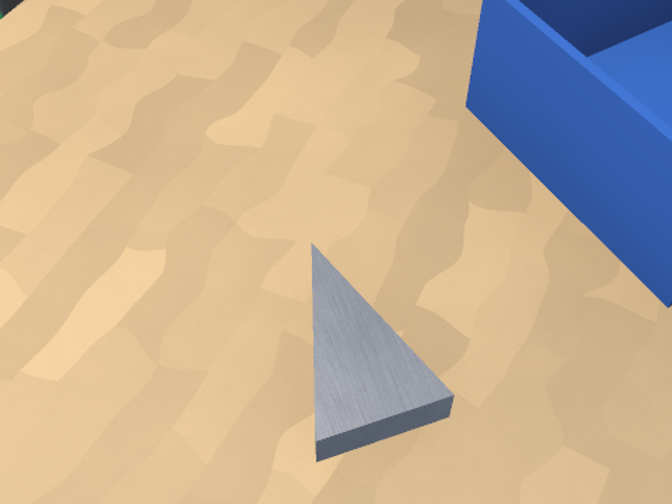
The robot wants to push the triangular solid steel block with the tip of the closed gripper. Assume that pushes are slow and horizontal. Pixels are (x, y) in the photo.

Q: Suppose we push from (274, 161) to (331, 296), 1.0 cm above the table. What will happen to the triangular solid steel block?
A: It slides along with almost no turn.

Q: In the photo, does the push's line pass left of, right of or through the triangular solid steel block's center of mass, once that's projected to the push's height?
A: Through it

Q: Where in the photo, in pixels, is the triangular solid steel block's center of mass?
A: (358, 365)
